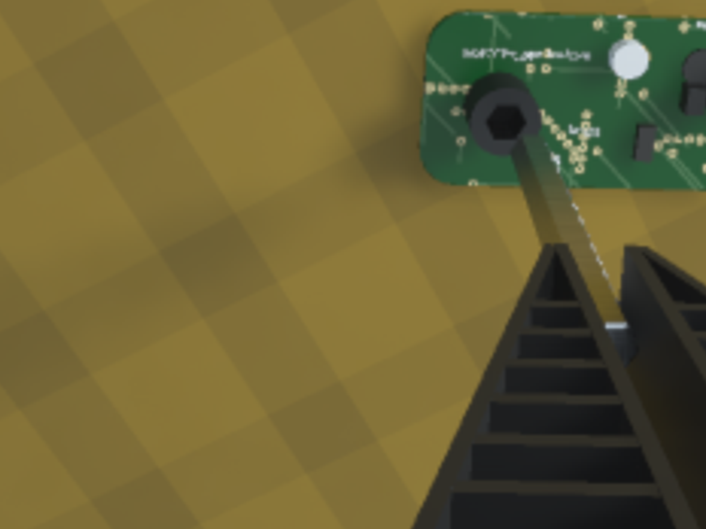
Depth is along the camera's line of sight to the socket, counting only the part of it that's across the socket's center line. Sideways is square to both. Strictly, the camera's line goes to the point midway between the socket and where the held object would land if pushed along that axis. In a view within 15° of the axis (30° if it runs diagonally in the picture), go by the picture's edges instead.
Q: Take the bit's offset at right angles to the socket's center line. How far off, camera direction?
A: 2.5 mm too far from the camera.
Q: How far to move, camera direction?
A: 2.5 mm toward the camera.
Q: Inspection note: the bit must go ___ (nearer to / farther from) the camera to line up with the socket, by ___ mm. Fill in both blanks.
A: Nearer to, 2.5 mm
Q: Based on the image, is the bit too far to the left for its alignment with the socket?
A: No
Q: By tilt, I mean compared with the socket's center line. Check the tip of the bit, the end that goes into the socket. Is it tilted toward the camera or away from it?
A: Away from it
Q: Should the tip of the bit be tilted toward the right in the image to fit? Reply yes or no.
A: no
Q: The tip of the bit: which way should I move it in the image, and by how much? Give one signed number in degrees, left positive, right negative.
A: 2°
